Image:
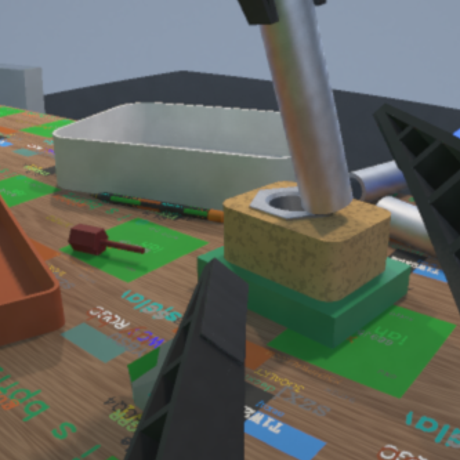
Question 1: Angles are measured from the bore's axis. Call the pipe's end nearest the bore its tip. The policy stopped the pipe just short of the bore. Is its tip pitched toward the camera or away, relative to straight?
Its tip is pitched away from the camera.

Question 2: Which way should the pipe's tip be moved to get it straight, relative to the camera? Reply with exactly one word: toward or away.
toward

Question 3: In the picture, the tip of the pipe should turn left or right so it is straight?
left

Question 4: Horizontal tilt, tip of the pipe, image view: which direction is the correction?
Left

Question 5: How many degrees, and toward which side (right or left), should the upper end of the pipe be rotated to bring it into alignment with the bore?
14° to the right

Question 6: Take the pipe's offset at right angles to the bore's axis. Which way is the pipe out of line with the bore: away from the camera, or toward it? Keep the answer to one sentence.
It is out of line toward the camera.

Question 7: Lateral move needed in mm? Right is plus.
-18.1 mm

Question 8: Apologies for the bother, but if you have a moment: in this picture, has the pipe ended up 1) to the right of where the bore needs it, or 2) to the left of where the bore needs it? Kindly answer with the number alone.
1
